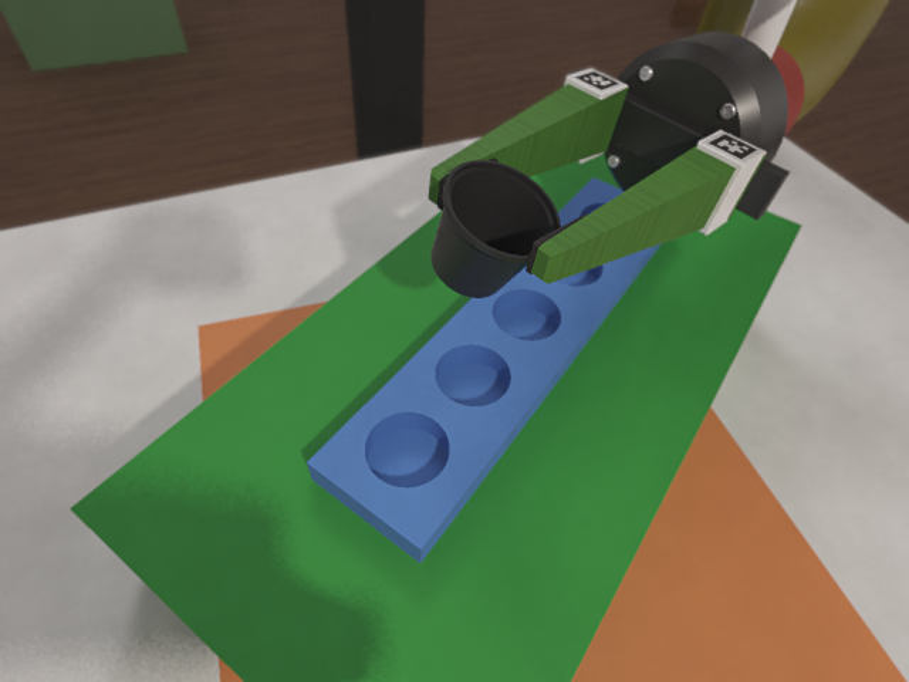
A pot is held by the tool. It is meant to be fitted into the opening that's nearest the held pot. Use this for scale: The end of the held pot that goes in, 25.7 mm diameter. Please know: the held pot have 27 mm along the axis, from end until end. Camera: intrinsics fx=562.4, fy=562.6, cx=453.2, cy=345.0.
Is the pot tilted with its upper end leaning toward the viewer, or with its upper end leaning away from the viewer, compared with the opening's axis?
toward
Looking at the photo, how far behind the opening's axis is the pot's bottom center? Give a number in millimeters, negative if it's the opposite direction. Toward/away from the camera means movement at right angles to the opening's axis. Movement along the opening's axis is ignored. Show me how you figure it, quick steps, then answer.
Bottom at [468, 264], opening at [473, 374]
Gap along the axis ≈ 46.2 mm
Pushed straight in, it lands at [458, 353]
Its miss has a component of 19.0 px away from the viewer
Scale that way ≈ 2.08 px/mm
Offset = 19.0 / 2.08 = 9.1 mm
Answer: 9.1
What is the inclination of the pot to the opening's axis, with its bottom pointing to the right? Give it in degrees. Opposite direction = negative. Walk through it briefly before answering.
Bottom at [468, 264]
20 mm back along its center line: [493, 224]
If it were straight, that would be at [473, 214]
The difference has a component of 21.2 px to the right
At about 3.39 px/mm, that's 21.2 / 3.39 = 6.3 mm
Its upper end leans asin(6.3 / 20) = 18° that way, so its bottom points to the left
Answer: -18
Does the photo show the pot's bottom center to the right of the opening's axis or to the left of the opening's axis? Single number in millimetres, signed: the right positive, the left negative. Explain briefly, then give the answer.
Bottom at [468, 264], opening at [473, 374]
Gap along the axis ≈ 46.2 mm
Pushed straight in, it lands at [458, 353]
Its miss has a component of 16.6 px to the left
Scale that way ≈ 2.62 px/mm
Offset = 16.6 / 2.62 = 6.3 mm
Answer: -6.3
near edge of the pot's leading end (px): [462, 295]
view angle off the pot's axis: 45°
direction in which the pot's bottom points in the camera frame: [-0.36, 0.48, 0.80]
